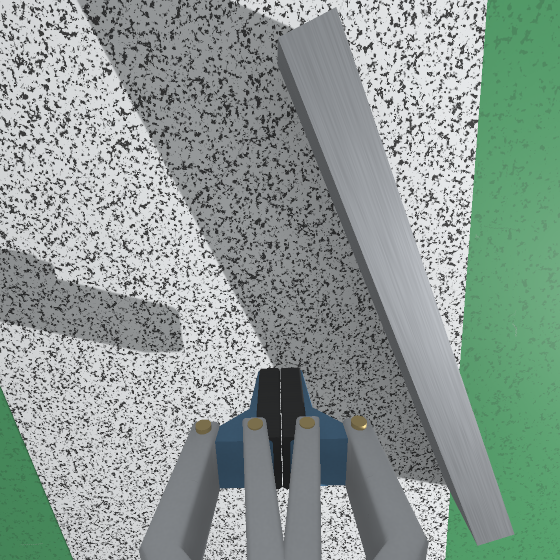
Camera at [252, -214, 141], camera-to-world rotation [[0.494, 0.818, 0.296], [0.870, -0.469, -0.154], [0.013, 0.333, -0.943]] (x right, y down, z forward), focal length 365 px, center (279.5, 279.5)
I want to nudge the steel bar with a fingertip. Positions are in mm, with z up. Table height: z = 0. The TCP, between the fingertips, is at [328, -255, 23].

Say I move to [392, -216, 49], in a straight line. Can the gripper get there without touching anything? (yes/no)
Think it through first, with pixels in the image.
Path of the gripper's tip: [280, 390] to [468, 523]
Height above the table: 23 mm to 49 mm
Nothing is in the way.
Answer: yes

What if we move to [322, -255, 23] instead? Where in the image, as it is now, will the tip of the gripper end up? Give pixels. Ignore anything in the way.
[272, 379]

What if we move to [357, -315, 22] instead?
[192, 496]

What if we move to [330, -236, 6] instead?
[321, 350]

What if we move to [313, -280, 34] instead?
[198, 411]
